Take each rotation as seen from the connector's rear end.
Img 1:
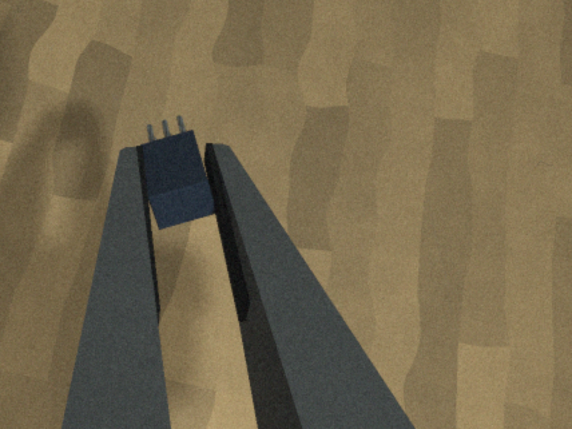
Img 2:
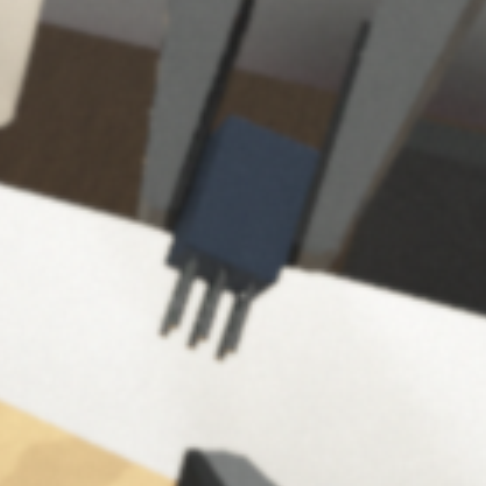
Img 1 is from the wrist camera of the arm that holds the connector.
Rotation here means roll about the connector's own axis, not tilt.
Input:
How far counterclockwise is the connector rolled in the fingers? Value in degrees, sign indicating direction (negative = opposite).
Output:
17

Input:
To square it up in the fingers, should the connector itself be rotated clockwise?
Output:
yes
